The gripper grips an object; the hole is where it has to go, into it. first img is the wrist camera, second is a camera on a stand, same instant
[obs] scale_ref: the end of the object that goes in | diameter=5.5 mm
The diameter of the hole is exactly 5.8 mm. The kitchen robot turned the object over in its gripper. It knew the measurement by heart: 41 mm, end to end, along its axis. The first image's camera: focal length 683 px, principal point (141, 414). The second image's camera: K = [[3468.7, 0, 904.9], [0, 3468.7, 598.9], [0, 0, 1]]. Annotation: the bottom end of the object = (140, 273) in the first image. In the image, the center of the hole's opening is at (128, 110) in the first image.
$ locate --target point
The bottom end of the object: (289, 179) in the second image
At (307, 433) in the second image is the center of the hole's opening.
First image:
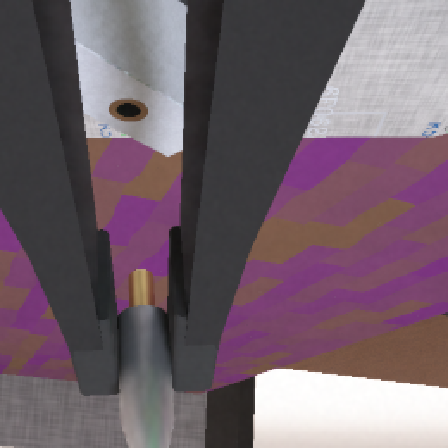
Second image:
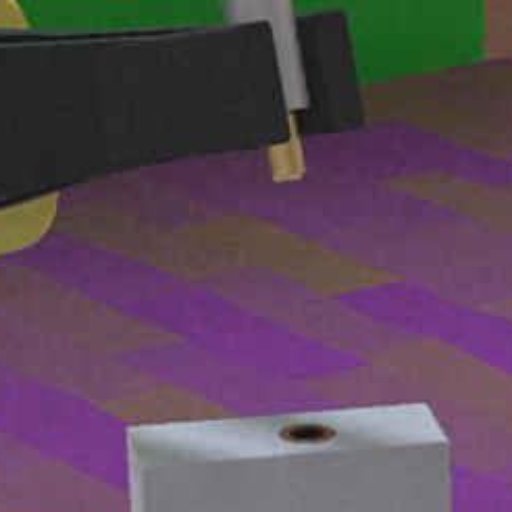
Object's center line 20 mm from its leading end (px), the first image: (144, 356)
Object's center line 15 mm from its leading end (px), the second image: (272, 86)
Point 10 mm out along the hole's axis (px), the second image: (304, 375)
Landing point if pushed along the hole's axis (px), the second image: (298, 418)
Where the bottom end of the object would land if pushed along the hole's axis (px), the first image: (150, 97)
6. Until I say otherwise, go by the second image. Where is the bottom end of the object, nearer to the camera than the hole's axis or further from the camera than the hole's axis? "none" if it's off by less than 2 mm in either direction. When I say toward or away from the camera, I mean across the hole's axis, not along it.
Further
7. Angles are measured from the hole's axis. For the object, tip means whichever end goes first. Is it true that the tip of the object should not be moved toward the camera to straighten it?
Yes
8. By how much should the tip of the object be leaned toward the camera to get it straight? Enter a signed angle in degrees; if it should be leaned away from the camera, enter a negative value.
-13°
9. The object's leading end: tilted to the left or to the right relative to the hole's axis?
Right
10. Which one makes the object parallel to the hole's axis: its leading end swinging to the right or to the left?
Left
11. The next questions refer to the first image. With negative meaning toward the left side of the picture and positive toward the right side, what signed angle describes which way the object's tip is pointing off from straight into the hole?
-5°
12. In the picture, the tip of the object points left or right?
left
